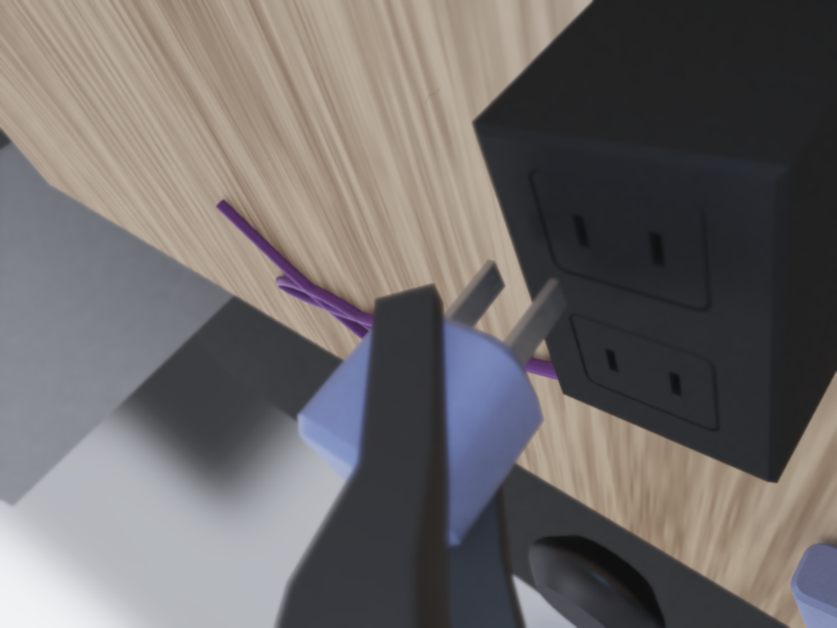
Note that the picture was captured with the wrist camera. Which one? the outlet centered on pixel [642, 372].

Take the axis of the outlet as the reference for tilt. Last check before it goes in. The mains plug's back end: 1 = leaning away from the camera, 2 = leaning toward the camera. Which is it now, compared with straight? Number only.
1

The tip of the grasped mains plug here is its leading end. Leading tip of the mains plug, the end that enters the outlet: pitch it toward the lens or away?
Away

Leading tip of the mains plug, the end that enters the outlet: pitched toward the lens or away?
Toward the lens

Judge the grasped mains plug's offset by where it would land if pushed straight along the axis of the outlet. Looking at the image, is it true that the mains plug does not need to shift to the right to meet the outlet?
No

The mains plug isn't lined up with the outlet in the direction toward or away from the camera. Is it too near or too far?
Too near

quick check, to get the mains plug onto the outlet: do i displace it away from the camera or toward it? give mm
away from the camera, 16.8 mm
